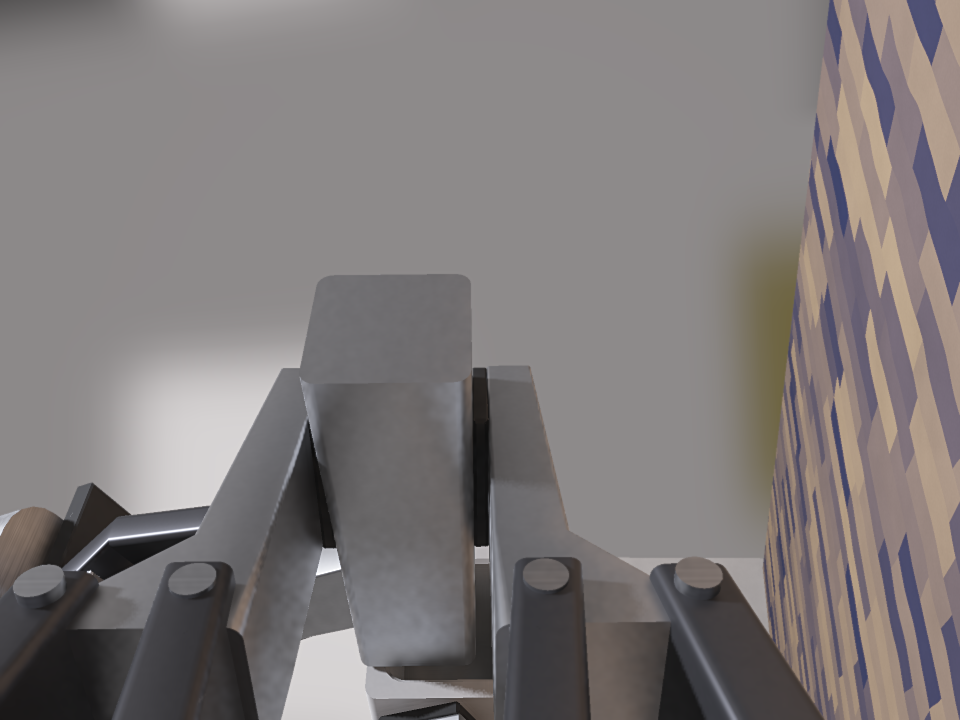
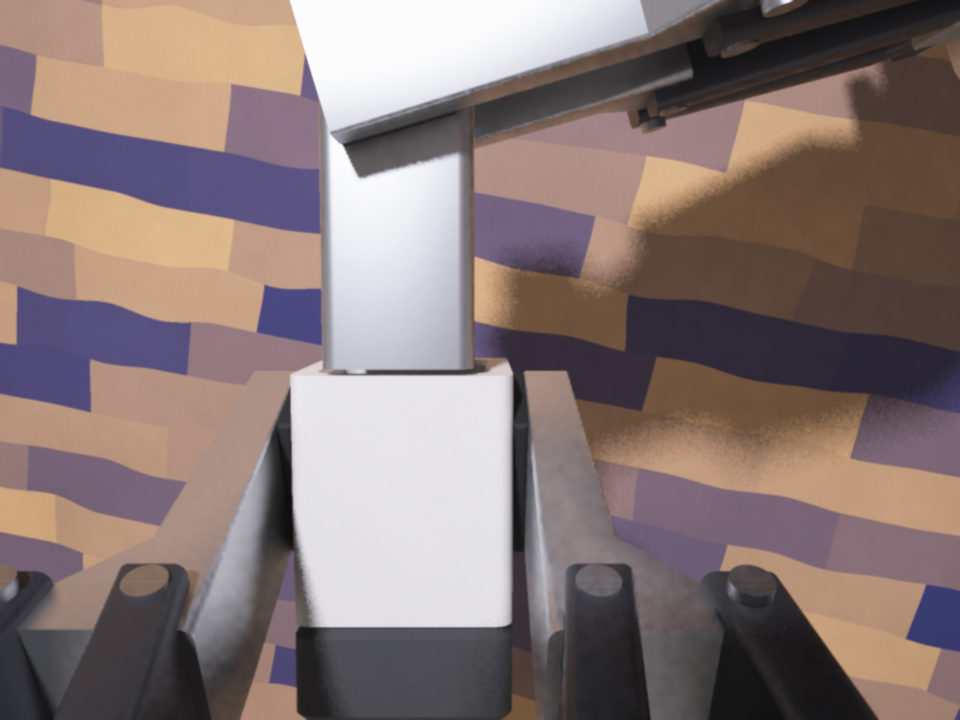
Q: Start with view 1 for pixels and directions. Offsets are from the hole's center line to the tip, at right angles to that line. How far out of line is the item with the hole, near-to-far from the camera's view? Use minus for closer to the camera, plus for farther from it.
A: +0.9 mm

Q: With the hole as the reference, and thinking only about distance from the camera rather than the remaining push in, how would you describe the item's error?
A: Further from the camera than the target

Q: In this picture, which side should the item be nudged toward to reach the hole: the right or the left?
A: It should be nudged toward the right.
